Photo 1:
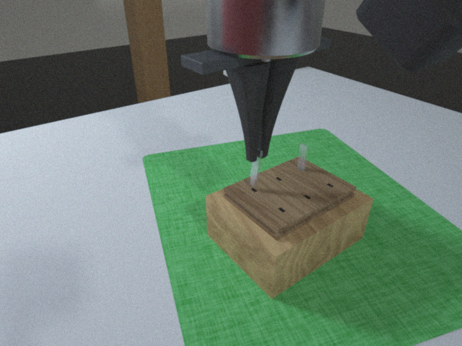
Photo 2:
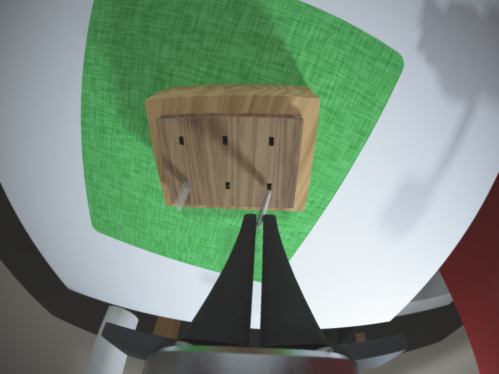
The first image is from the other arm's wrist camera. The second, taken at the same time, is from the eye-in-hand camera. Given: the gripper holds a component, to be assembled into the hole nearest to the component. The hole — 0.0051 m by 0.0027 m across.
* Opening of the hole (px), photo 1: (254, 190)
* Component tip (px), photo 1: (252, 185)
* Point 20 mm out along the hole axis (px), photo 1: (255, 166)
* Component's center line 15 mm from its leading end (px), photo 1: (255, 166)
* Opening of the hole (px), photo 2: (269, 187)
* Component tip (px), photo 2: (269, 192)
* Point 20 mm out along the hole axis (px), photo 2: (269, 208)
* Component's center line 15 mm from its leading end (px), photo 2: (263, 209)
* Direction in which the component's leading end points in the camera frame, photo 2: [0.26, -0.60, 0.76]
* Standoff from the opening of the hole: 3.2 mm
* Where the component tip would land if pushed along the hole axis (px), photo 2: (268, 189)
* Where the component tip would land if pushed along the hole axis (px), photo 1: (252, 188)

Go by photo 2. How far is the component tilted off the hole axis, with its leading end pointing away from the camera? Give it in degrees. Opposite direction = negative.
-4

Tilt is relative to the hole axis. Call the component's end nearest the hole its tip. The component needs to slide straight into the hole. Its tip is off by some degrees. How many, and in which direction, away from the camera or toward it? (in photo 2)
4 degrees, toward the camera.

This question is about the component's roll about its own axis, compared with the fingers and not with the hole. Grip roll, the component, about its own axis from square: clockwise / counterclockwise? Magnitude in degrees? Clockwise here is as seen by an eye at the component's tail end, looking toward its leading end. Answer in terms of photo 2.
Unclear from this view: somewhere between 25 deg clockwise and 12 deg counterclockwise. I'd look again from closer, or from another side.

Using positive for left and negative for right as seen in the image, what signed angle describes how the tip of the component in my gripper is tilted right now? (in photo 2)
-12°

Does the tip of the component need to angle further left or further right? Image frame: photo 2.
Further left

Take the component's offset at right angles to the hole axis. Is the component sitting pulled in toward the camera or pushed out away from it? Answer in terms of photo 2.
Pushed out away from the camera, 1.6 mm.

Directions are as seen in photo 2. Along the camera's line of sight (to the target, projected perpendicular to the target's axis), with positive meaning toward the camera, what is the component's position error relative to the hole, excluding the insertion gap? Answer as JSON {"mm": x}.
{"mm": -1.6}

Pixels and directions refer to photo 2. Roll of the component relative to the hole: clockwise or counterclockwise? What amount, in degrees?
Unclear from this view: probably between 17 deg clockwise and 21 deg counterclockwise. A closer look or another angle would help.

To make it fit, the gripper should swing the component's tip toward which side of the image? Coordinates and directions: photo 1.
Right

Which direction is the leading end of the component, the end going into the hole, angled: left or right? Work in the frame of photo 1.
left
